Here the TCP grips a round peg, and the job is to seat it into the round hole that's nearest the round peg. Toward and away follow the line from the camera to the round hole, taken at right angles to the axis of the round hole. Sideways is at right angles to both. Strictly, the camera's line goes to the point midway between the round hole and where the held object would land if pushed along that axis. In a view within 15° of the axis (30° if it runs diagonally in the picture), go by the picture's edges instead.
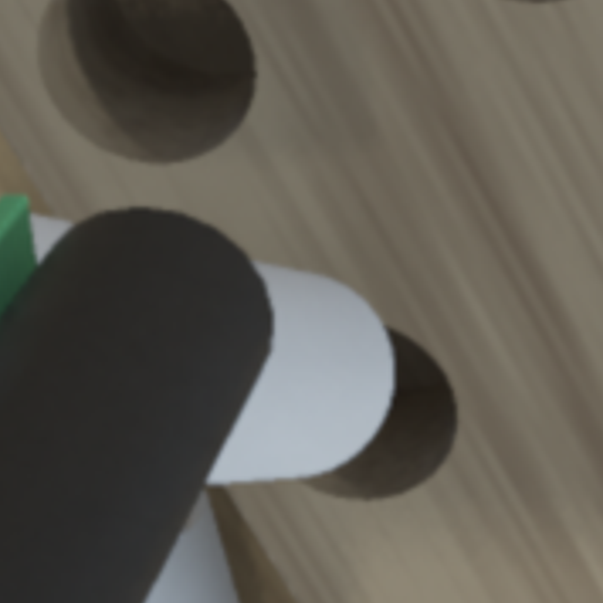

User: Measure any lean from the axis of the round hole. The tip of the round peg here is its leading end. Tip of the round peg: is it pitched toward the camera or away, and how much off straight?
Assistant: Away, 25°
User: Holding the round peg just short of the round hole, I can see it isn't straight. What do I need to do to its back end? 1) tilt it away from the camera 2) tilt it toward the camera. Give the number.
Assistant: 1
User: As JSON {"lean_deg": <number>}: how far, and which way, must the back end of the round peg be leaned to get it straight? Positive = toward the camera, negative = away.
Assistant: {"lean_deg": -25}
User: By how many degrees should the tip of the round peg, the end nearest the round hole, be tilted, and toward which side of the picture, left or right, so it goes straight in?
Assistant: 14° to the left
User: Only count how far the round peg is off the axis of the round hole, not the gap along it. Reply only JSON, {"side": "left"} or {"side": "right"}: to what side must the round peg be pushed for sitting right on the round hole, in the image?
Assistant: {"side": "right"}
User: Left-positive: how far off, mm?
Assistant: 6.1 mm
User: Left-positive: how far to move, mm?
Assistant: -6.1 mm
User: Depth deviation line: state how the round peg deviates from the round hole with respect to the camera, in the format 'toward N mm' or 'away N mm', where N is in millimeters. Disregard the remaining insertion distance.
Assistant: toward 6.9 mm
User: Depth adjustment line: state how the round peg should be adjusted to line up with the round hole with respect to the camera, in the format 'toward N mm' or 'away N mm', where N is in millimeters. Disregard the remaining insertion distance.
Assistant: away 6.9 mm
